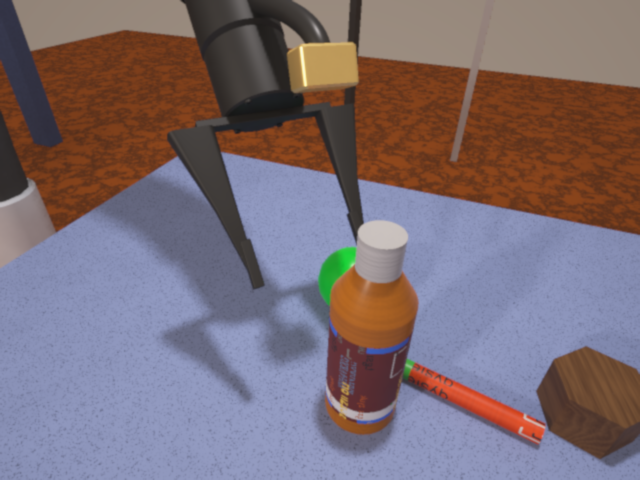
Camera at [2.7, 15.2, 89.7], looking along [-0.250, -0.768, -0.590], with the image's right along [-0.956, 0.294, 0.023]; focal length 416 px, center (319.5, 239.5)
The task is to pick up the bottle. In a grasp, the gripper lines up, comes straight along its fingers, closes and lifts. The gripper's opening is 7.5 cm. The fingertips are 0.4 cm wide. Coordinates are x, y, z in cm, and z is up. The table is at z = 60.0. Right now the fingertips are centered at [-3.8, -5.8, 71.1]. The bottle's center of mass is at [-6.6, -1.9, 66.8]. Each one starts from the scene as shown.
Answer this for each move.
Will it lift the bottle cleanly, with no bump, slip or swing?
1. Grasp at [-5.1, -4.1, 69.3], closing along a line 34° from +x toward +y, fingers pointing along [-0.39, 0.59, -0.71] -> No.
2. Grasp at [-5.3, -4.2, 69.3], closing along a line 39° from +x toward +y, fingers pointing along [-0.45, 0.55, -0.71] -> No.
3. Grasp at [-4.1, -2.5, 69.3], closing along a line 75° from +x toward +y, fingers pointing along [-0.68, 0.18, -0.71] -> No.
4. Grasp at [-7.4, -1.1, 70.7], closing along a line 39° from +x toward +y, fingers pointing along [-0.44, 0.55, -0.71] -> Yes.
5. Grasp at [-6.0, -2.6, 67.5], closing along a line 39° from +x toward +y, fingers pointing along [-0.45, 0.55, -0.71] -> Yes.
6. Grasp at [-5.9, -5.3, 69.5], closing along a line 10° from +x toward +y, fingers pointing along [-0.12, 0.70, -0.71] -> No.
